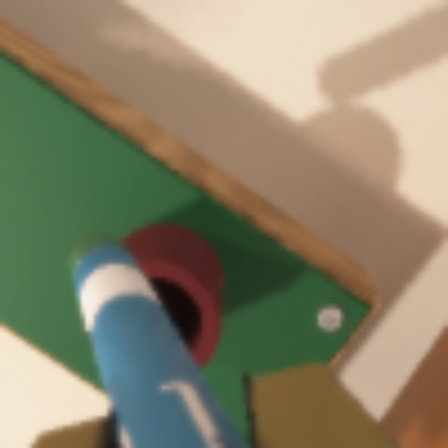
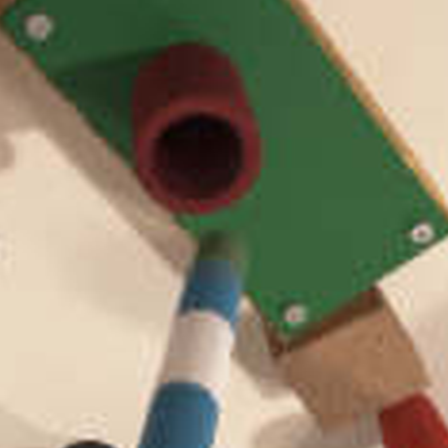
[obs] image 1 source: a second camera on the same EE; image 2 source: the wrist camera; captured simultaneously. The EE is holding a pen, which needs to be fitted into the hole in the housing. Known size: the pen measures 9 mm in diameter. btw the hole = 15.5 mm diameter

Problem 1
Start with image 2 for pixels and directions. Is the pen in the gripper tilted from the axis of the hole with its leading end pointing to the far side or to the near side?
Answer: Far side
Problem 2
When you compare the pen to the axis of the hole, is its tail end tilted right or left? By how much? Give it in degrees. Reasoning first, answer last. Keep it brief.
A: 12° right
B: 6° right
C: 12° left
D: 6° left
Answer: Leading end at (221, 251)
30 mm back along its center line: (196, 356)
If it were straight, that would be at (242, 359)
The difference has a component of 43.9 px left
At about 7.25 px/mm, that's 43.9 / 7.25 = 6.1 mm
Its tail end leans asin(6.1 / 30) = 12° that way, so its leading end points right
=> C
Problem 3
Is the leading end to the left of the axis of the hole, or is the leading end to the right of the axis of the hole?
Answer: Right
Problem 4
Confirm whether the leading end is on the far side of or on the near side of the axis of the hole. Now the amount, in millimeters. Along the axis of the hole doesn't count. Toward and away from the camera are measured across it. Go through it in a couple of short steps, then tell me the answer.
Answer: Image 2: leading end at (221, 251), hole at (198, 158)
Image 1: leading end at (99, 261), hole at (153, 324)
Let g be the gap along the axis, d the offset away from image 2's camera, and s the offset to the right in image 2
s ≈ 1.0 mm
In image 2 it looks 15.6 mm out along the axis: 0.42 g + 0.91 d - 0.01 s = 15.6
In image 1 it looks -7.2 mm out along the axis: 0.31 g - 0.72 d + 0.63 s = -7.2
Solving: g = 7.0 mm, d = 13.9 mm
=> Far side, 13.9 mm
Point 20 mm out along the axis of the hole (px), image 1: (142, 367)
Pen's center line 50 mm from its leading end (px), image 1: (139, 351)
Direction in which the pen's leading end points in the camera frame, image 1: [-0.12, -0.21, 0.97]
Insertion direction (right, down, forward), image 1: [0.08, -0.26, 0.96]
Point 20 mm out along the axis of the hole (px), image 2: (208, 215)
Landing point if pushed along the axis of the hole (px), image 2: (217, 230)
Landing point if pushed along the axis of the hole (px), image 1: (105, 250)
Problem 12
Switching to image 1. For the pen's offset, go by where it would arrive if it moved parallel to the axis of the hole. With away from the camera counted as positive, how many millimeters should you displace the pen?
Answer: 8.8 mm
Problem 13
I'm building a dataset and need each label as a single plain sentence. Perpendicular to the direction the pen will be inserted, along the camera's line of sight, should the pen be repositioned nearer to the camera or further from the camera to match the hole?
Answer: It should be repositioned further from the camera.
